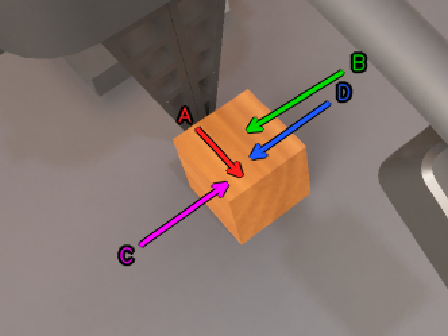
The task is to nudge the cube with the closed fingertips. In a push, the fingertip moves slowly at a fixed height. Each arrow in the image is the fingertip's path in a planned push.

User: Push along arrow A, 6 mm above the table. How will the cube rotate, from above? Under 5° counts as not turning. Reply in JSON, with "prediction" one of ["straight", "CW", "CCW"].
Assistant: {"prediction": "straight"}
